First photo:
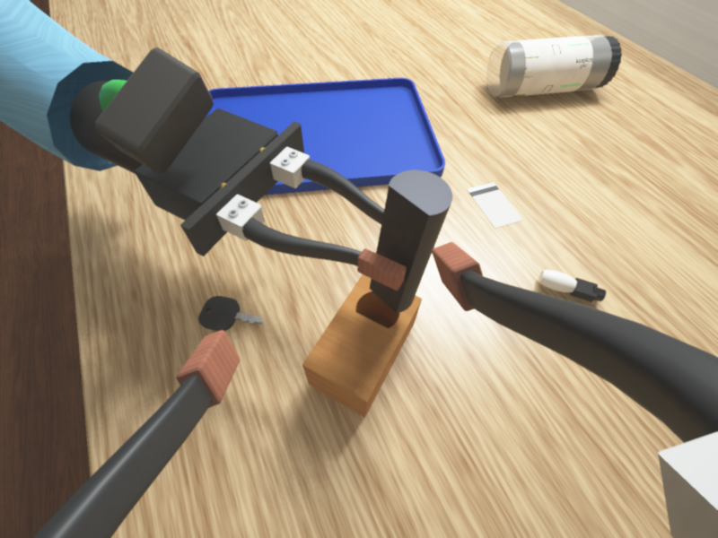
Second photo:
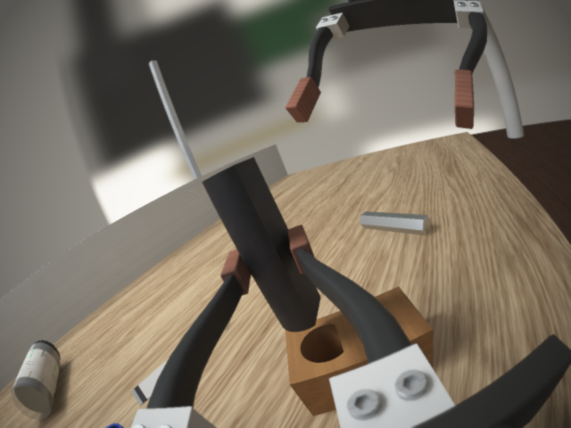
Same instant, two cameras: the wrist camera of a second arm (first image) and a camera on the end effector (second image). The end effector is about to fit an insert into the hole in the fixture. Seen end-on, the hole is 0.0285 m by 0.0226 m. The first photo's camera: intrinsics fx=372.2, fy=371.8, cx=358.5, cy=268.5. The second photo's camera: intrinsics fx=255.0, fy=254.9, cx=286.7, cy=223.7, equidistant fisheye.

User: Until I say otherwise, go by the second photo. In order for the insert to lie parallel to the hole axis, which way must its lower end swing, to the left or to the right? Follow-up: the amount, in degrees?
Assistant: Left, 3°

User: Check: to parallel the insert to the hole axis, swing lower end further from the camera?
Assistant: Yes

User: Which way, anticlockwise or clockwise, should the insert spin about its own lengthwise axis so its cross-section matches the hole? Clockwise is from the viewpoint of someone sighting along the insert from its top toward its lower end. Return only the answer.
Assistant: Anticlockwise

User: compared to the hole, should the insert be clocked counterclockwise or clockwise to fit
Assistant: counterclockwise

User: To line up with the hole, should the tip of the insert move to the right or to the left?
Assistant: Right

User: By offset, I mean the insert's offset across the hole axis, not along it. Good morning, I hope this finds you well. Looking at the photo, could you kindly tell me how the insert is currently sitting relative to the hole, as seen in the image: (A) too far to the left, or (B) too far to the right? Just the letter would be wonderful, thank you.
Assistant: A

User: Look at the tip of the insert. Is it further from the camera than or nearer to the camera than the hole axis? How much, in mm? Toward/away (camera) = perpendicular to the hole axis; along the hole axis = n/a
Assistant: Further, 6 mm

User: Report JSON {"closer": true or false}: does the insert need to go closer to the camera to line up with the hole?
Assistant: {"closer": true}
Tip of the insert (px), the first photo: [391, 293]
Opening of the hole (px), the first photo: [377, 309]
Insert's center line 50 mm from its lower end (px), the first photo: [406, 239]
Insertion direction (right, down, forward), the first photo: [-0.02, 0.56, 0.83]
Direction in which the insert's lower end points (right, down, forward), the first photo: [-0.08, 0.58, 0.81]
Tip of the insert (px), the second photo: [304, 313]
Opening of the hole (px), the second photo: [324, 342]
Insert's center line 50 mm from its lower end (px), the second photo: [261, 230]
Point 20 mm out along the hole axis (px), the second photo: [313, 317]
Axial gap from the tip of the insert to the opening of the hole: 20 mm
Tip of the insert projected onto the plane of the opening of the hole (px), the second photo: [316, 337]
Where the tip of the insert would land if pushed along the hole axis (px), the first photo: [388, 308]
